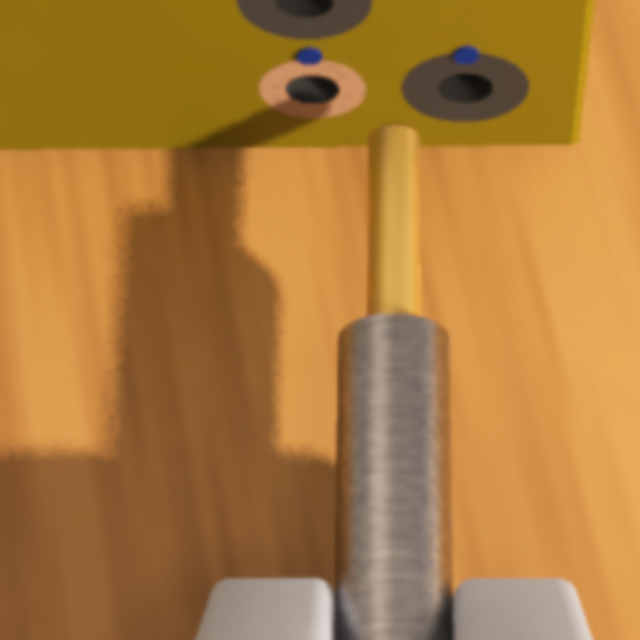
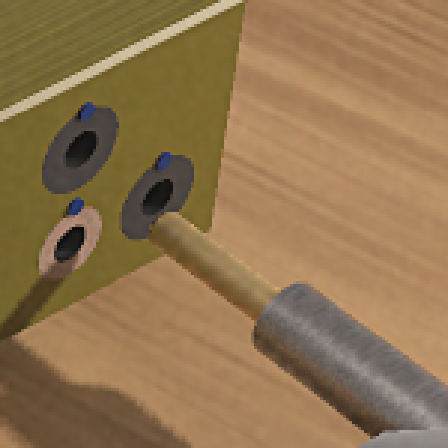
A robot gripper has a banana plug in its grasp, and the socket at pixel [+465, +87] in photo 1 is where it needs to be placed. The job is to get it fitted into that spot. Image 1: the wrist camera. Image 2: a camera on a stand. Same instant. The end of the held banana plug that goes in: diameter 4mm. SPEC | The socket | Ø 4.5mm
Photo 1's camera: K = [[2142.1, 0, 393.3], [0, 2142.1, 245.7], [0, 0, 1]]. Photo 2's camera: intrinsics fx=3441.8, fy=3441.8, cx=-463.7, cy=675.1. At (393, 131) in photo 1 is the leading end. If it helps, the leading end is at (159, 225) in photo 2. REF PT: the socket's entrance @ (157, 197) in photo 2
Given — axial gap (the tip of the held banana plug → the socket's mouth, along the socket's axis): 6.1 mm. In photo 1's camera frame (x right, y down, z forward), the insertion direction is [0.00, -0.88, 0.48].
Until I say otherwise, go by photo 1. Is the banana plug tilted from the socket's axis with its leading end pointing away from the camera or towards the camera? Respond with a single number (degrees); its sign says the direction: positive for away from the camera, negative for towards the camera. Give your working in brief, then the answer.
If it were straight, the banana plug would be seen about 58° from end-on
It's seen about 58° from end-on
Its tail end leans 58 - 58 = 0°
So: 0
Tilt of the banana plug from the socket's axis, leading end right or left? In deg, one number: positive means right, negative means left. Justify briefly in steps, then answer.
Leading end at (393, 131)
30 mm back along its center line: (393, 489)
If it were straight, that would be at (393, 489)
The difference has a component of 0.0 px right
At about 13.98 px/mm, that's 0.0 / 13.98 = 0.0 mm
Its tail end leans asin(0.0 / 30) = 0° that way
So: 0
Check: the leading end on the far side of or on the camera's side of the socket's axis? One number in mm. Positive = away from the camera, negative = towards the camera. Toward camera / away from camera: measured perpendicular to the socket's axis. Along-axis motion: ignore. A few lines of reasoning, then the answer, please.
Photo 1: leading end at (393, 131), socket at (465, 87)
Photo 2: leading end at (159, 225), socket at (157, 197)
Let g be the gap along the axis, d the offset away from photo 1's camera, and s the offset to the right in photo 1
s ≈ -5.7 mm
In photo 1 it looks 3.3 mm out along the axis: 0.84 g + 0.54 d + 0.01 s = 3.3
In photo 2 it looks 2.1 mm across the axis (down is positive): 0.67 d - 0.74 s = 2.1
Solving: g = 6.0 mm, d = -3.2 mm
So: -3.2
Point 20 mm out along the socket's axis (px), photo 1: (469, 308)
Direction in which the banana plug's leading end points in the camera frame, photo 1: [0.00, -0.88, 0.48]
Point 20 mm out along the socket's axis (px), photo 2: (291, 297)
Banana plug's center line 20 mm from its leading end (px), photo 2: (296, 327)
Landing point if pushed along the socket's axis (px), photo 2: (120, 195)
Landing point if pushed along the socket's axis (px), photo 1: (393, 66)
